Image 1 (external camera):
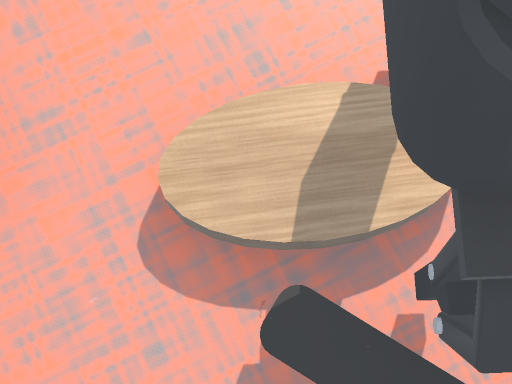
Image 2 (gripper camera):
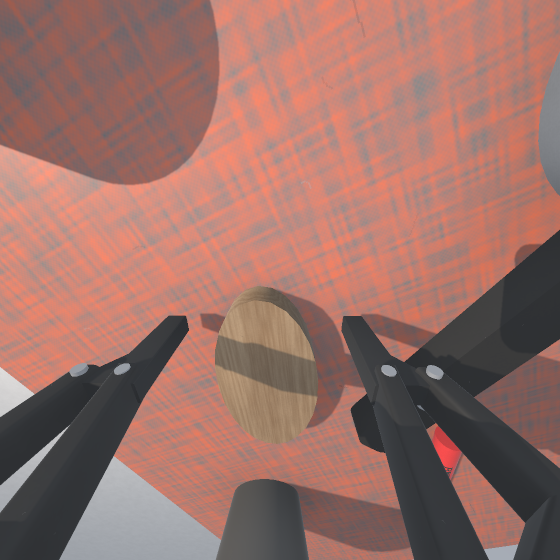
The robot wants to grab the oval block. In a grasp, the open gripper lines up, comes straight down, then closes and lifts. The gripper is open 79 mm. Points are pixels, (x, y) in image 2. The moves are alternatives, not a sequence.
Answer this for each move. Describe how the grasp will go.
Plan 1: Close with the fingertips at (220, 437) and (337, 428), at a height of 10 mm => It slips out as the fingers close.
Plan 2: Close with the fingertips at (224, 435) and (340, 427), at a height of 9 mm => A finger catches its edge, and pushes it aside.
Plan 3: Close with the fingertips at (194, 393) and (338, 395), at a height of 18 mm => A finger hits the pan on the way in.
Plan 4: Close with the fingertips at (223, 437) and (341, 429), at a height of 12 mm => It slips out as the fingers close.
